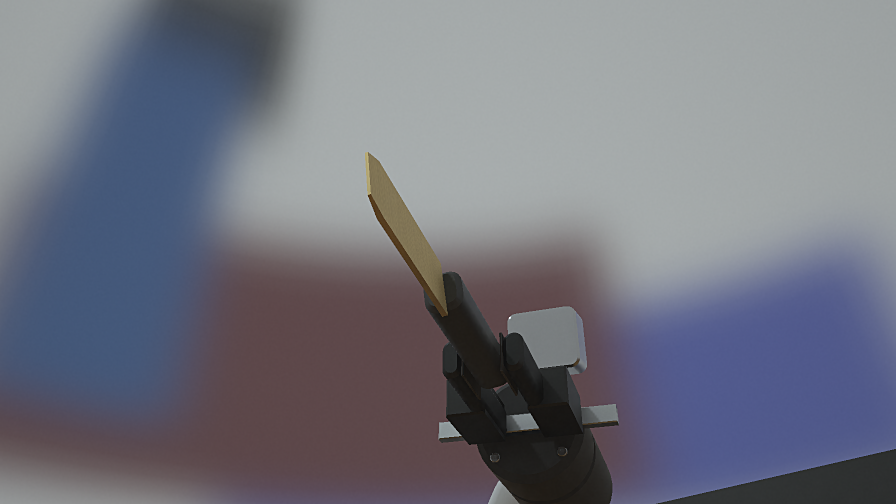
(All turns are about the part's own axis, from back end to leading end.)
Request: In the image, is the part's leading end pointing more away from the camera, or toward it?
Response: toward
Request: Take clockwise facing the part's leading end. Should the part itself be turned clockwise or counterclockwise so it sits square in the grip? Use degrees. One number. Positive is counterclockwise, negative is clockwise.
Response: -8
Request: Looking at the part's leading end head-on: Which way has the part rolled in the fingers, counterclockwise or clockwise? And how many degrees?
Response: 8° counterclockwise
